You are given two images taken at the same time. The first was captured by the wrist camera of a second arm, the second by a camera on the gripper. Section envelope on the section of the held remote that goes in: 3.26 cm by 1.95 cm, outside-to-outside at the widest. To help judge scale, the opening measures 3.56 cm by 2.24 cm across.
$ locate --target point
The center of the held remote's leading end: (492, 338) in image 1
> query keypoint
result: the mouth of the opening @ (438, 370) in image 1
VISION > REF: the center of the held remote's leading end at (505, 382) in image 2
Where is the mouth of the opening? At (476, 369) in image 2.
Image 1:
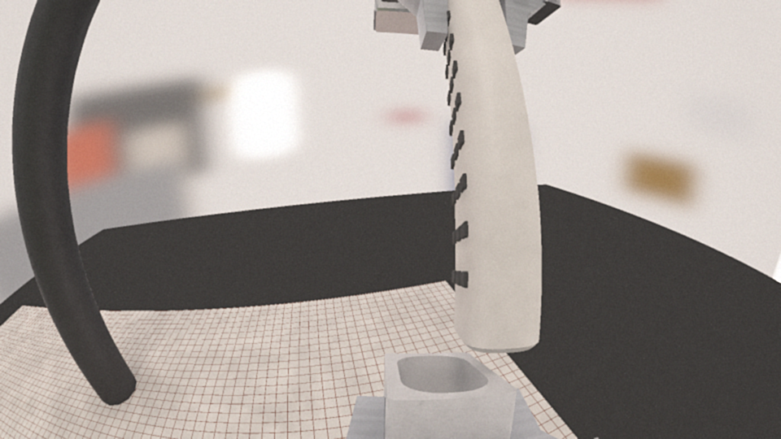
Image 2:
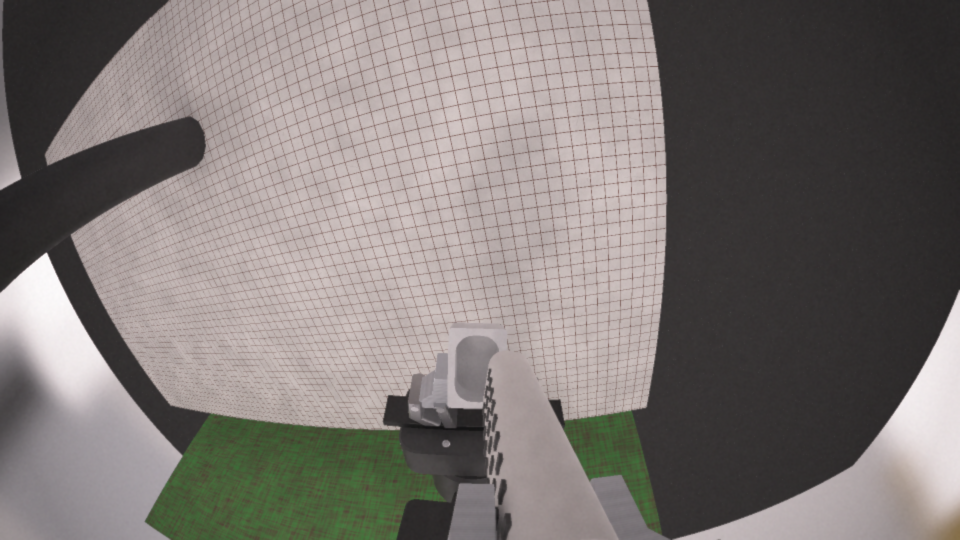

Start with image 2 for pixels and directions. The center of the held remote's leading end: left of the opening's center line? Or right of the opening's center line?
right
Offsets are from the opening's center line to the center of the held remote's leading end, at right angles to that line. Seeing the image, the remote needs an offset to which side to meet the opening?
The left
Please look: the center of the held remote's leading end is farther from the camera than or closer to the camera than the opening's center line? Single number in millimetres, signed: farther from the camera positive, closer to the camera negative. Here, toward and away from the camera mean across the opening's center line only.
6.5
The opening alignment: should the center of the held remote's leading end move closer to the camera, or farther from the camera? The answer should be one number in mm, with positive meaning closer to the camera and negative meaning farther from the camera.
6.5
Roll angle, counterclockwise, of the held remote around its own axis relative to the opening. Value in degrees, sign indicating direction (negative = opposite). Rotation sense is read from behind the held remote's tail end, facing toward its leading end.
-6
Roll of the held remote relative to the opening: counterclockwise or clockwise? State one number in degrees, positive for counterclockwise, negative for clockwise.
-6
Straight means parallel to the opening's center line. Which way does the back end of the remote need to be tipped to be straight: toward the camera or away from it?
The back end needs to be tipped toward the camera.
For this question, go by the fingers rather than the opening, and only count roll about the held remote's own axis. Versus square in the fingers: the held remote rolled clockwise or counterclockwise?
clockwise
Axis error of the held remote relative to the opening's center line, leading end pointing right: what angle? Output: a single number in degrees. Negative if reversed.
1
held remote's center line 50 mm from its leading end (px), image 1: (490, 162)
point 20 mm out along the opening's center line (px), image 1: (441, 302)
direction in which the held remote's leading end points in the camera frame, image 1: [-0.02, 0.99, -0.16]
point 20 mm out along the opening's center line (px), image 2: (477, 380)
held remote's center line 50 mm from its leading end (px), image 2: (516, 427)
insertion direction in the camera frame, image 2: [-0.02, 0.03, 1.00]
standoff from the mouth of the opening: 9.7 mm
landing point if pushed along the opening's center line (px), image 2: (504, 376)
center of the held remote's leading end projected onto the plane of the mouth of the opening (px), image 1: (489, 370)
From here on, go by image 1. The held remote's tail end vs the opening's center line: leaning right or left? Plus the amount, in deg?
0 degrees
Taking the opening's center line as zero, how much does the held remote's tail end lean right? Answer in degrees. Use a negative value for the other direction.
0
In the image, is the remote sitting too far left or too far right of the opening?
Right
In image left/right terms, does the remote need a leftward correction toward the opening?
Yes
